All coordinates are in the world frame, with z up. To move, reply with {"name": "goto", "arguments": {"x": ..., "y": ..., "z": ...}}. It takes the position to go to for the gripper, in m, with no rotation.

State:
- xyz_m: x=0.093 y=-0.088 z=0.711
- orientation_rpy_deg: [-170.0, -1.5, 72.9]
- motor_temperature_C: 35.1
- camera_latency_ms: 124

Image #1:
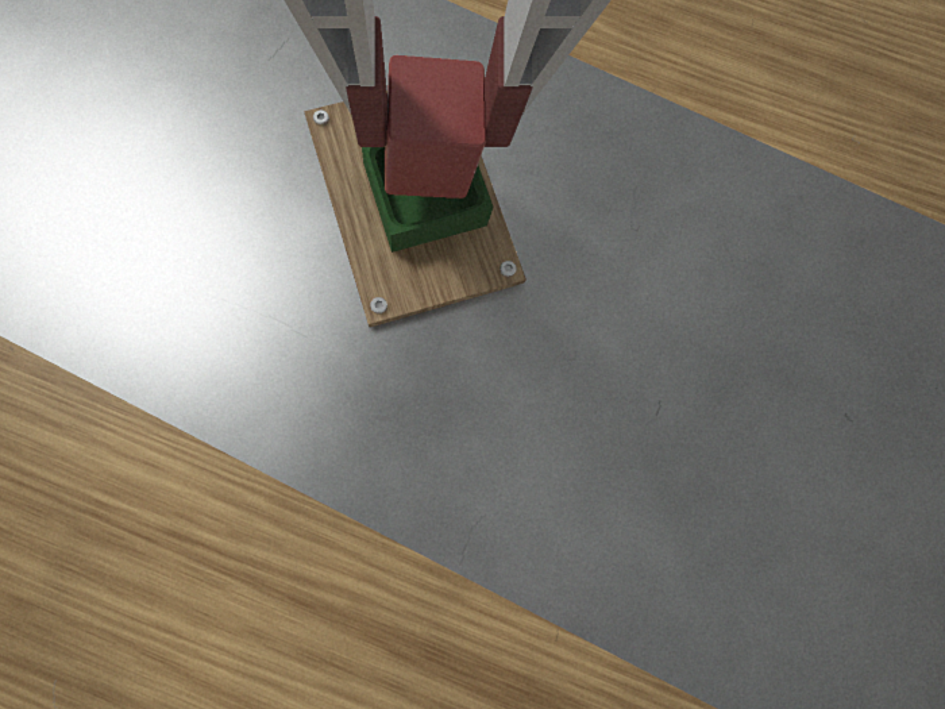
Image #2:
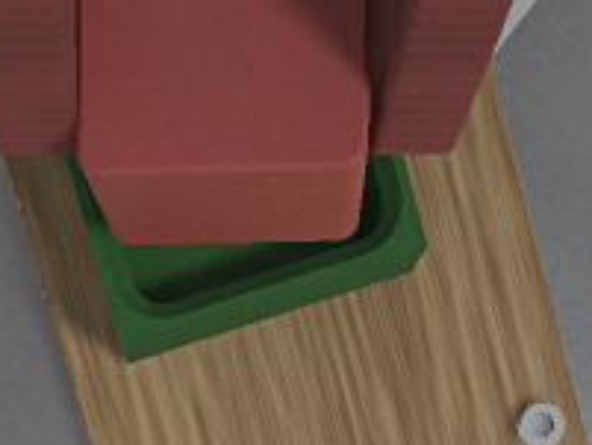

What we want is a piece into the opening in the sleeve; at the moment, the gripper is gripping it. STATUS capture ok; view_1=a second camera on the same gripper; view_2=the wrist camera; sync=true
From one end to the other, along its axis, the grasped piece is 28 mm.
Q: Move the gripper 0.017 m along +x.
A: {"name": "goto", "arguments": {"x": 0.110, "y": -0.088, "z": 0.711}}
